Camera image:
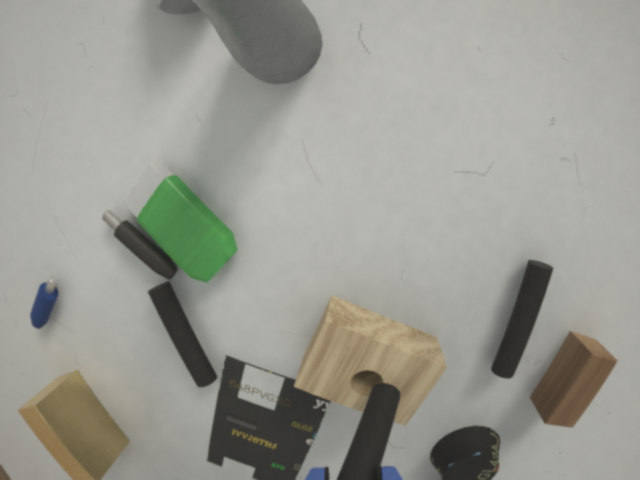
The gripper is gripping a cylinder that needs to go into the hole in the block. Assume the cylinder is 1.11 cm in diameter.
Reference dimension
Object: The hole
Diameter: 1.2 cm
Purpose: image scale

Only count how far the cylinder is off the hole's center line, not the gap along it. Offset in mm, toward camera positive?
-3.9 mm
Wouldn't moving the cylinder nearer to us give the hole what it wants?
Yes
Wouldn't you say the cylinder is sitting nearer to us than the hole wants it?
No
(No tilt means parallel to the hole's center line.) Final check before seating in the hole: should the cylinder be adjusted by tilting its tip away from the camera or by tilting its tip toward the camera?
It should be adjusted by tilting its tip 8° away from the camera.
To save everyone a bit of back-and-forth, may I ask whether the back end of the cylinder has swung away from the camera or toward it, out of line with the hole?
Away
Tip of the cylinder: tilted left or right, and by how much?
Right by 14°
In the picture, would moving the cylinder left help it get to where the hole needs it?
Yes
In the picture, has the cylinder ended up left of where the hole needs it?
No
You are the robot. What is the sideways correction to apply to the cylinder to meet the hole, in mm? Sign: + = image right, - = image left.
-6.8 mm
